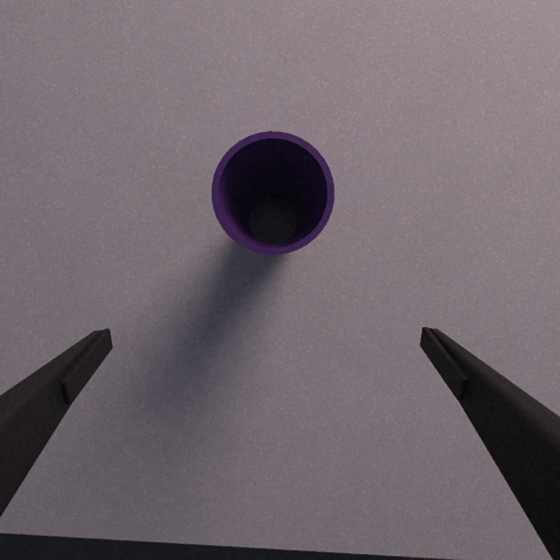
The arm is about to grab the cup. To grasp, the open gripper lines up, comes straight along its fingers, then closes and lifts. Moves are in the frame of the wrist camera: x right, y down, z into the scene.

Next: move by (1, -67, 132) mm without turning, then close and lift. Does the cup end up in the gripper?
Yes.

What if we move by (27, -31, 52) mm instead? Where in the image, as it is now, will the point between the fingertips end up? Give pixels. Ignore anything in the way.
(342, 237)

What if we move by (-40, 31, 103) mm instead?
(197, 367)

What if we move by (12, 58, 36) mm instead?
(303, 489)

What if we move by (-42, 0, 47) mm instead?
(159, 318)

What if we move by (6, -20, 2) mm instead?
(288, 260)

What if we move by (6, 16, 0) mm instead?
(289, 399)

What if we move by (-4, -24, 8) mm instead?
(254, 245)

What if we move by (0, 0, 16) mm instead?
(269, 329)
